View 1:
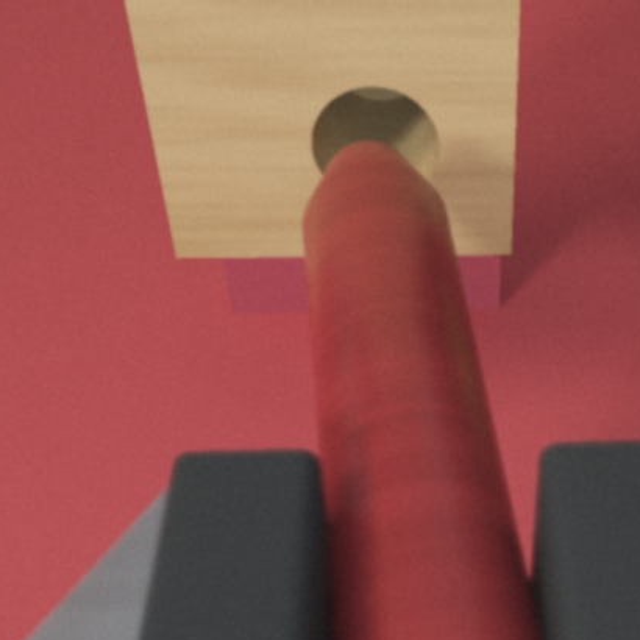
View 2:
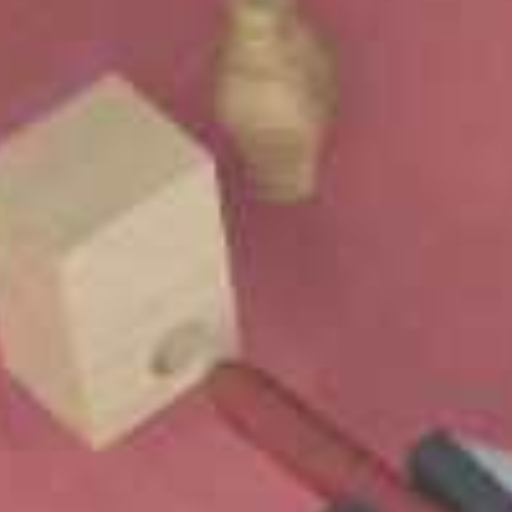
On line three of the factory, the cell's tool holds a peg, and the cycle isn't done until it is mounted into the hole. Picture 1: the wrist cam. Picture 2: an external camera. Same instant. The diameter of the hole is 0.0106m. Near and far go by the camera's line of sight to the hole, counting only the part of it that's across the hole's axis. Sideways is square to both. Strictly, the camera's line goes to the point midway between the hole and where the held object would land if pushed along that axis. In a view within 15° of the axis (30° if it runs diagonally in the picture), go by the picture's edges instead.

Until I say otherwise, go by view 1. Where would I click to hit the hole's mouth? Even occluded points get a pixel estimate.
(375, 146)
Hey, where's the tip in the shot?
(368, 178)
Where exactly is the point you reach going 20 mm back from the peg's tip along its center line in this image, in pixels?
(394, 354)
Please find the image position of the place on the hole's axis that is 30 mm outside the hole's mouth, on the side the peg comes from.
(367, 375)
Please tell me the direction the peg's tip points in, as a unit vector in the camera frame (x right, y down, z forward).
[-0.18, -0.72, 0.68]
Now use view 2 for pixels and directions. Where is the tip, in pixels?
(215, 375)
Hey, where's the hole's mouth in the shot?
(177, 348)
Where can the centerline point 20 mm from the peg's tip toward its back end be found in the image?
(307, 445)
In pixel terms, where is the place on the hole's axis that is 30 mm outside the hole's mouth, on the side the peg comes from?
(298, 458)
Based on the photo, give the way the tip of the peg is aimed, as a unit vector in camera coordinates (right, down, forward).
[-0.75, -0.52, 0.40]
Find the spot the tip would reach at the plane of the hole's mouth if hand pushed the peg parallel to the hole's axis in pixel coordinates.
(175, 338)
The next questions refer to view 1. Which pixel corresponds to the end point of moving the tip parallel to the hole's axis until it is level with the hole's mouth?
(371, 114)
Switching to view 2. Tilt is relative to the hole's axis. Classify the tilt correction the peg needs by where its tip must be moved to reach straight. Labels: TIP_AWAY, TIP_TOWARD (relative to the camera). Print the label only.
TIP_AWAY
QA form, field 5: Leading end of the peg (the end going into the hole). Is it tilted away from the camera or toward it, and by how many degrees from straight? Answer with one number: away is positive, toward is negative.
-5°
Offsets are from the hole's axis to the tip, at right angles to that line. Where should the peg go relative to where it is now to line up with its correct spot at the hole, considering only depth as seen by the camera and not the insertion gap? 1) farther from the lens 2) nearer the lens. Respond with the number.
1
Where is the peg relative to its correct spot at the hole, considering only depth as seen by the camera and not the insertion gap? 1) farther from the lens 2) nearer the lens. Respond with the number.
2
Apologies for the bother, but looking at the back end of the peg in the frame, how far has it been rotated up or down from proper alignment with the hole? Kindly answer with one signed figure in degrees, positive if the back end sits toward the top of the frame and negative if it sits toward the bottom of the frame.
+4°
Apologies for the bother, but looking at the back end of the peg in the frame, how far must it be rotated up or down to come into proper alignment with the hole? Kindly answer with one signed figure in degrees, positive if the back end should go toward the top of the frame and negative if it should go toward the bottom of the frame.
-4°
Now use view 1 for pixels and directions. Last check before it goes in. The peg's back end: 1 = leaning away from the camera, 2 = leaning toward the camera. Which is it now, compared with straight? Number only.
1
